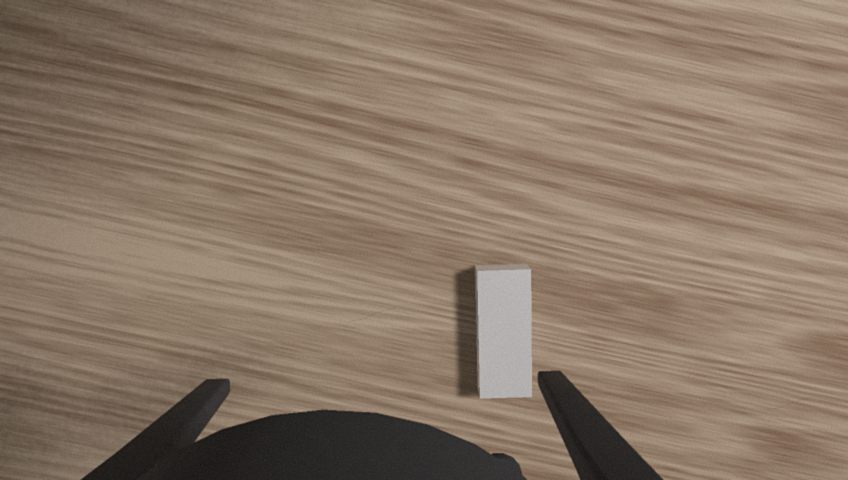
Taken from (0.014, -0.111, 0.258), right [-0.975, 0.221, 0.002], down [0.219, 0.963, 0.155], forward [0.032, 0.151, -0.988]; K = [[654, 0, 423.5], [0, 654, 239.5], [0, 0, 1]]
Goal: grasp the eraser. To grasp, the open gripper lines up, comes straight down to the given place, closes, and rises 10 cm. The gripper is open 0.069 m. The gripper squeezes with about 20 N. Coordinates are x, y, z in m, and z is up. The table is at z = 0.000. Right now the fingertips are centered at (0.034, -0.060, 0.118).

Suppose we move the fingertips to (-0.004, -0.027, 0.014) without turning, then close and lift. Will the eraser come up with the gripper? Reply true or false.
false

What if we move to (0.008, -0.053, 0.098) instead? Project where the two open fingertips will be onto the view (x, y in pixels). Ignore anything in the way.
(359, 363) and (630, 357)

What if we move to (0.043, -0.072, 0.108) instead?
(193, 332) and (484, 325)

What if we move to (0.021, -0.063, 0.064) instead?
(320, 303) and (546, 298)
